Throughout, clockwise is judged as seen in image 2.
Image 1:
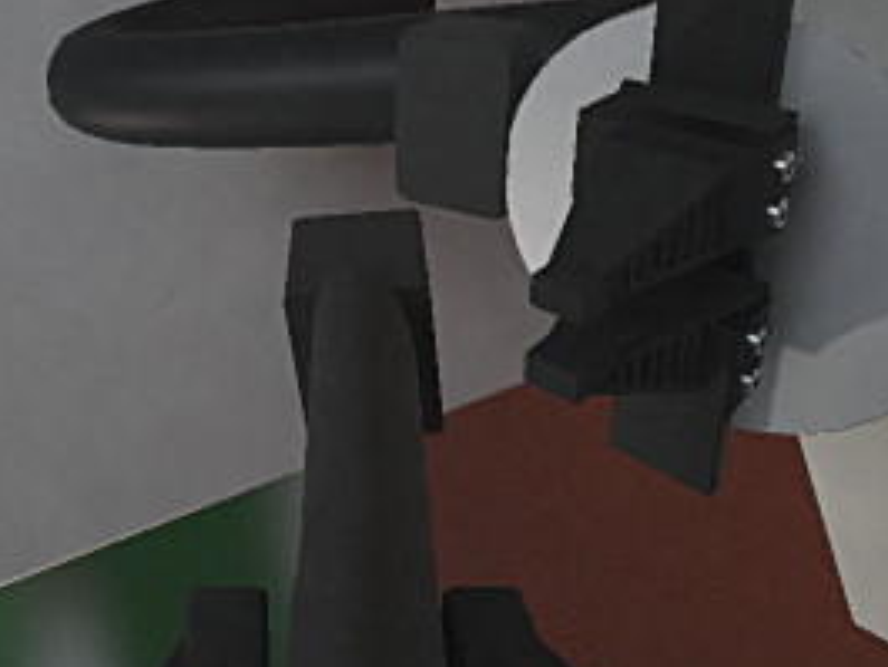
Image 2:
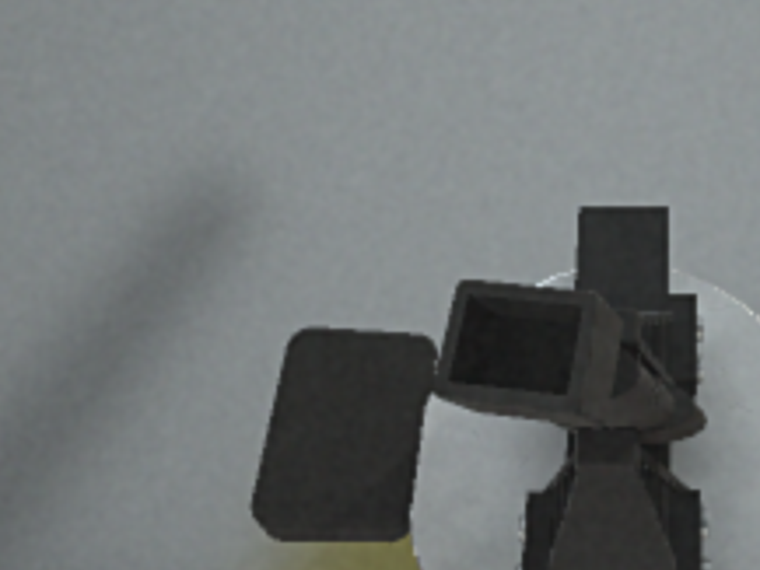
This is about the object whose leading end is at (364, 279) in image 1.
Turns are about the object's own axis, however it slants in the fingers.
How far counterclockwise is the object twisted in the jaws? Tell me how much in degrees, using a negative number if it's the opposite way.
-9
